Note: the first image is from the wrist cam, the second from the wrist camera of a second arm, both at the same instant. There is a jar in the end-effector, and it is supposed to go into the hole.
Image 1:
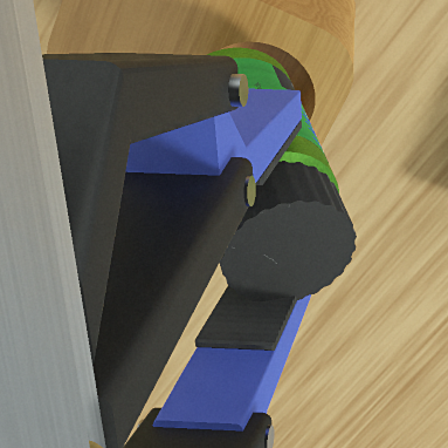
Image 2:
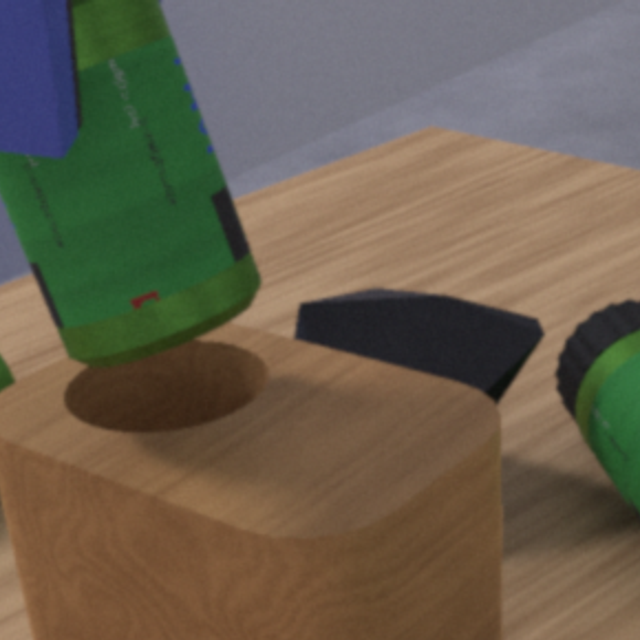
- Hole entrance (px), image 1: (255, 96)
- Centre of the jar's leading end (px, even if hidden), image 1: (231, 95)
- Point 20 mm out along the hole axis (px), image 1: (247, 138)
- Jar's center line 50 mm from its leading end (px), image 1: (284, 238)
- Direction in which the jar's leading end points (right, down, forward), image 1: [-0.38, -0.63, 0.68]
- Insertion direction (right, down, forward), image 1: [-0.09, -0.56, 0.82]
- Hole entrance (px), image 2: (166, 383)
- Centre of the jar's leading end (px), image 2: (170, 331)
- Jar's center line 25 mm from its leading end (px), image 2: (97, 147)
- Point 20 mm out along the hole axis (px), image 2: (146, 247)
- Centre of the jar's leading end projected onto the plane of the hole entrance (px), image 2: (180, 404)
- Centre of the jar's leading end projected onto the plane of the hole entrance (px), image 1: (236, 74)
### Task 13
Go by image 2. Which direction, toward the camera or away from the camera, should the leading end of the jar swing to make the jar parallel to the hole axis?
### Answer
Away
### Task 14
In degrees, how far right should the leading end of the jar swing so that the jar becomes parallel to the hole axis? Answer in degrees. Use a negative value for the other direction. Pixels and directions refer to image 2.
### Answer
-13.4
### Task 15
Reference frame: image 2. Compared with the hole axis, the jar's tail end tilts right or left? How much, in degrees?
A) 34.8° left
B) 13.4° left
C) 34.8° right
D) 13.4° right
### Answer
B
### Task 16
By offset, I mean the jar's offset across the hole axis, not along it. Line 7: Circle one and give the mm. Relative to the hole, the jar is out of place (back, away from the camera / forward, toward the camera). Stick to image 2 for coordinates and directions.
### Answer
Forward, toward the camera, 7 mm
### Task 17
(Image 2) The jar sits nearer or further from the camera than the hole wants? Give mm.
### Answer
Nearer, 7 mm.
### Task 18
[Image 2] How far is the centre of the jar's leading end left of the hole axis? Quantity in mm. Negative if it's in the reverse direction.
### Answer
-2
